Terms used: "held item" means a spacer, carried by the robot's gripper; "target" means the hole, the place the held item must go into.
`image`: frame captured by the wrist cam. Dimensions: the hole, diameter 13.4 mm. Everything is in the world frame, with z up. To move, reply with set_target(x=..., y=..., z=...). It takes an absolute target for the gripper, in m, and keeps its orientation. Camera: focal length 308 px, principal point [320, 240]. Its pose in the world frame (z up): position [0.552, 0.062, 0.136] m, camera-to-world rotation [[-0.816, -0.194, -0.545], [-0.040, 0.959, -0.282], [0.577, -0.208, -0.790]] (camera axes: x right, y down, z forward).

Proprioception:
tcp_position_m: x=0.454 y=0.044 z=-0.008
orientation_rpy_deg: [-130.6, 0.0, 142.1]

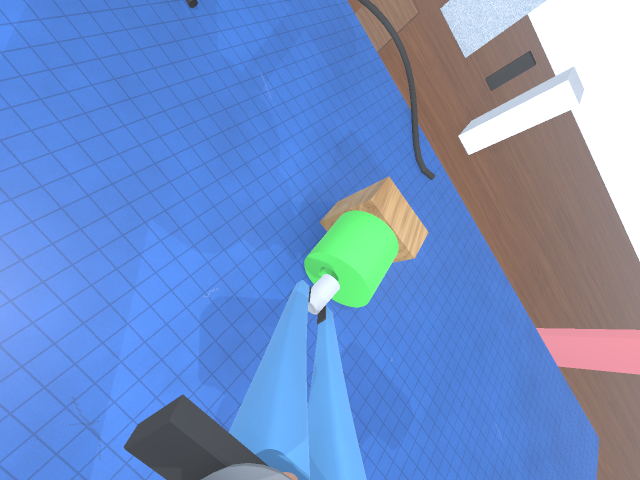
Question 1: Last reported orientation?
[-130.6, 0.0, 142.1]
